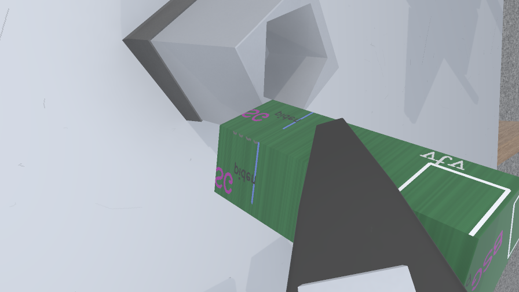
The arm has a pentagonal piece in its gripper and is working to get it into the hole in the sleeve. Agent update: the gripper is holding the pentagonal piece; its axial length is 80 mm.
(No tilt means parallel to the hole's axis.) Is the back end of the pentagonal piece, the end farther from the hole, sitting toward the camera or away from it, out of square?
Toward the camera
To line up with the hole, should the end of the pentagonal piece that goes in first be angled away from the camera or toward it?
toward
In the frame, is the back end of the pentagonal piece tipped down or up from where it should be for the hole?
down
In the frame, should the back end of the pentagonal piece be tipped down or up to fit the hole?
up
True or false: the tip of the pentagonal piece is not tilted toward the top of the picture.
False
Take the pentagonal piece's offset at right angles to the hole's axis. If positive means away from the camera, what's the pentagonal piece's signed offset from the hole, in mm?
-19 mm
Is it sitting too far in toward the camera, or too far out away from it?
Too far in toward the camera
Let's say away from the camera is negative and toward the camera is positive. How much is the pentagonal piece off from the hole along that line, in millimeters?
+19 mm
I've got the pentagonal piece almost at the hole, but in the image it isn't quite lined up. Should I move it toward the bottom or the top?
top
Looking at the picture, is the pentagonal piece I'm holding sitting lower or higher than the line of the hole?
lower
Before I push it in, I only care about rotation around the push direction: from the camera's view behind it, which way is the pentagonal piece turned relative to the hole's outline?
Clockwise
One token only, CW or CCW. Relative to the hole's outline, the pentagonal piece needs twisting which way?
CCW
